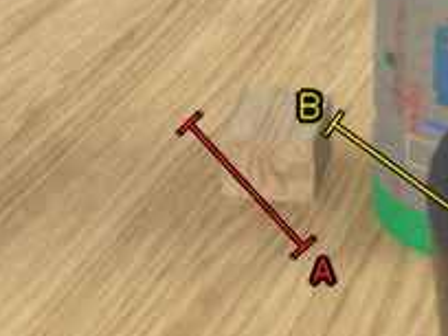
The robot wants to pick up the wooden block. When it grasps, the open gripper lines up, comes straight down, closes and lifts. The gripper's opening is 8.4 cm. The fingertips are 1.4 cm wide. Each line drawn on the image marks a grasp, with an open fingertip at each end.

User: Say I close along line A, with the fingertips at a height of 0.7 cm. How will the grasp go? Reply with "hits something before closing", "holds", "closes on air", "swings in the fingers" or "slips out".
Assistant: slips out
